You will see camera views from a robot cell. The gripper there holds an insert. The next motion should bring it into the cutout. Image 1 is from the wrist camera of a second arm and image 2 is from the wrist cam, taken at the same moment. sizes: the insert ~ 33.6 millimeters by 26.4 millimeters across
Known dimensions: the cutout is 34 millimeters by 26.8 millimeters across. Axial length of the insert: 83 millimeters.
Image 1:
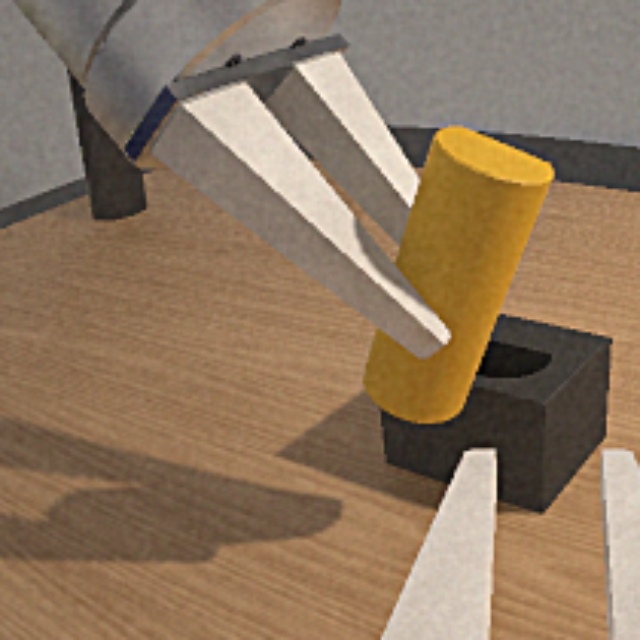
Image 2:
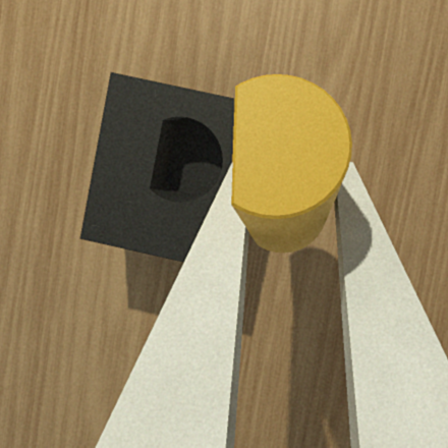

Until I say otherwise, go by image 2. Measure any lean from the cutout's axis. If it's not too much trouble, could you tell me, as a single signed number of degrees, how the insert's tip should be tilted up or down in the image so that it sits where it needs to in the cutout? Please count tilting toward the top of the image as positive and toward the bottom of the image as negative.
+20°
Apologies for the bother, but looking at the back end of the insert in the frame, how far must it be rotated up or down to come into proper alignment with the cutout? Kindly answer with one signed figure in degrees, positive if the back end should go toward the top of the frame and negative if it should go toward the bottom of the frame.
-20°
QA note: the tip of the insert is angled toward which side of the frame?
Left
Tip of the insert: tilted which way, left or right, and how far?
2° to the left
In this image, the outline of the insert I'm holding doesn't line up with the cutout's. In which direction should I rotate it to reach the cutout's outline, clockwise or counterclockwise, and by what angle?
Clockwise, 12°.
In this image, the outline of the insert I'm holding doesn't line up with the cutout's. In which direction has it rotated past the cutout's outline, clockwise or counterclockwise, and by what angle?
Counterclockwise, 12°.
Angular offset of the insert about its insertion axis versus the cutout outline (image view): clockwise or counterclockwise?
counterclockwise
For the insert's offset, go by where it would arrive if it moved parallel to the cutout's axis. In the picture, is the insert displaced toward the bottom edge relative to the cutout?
Yes
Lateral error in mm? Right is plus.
41.0 mm
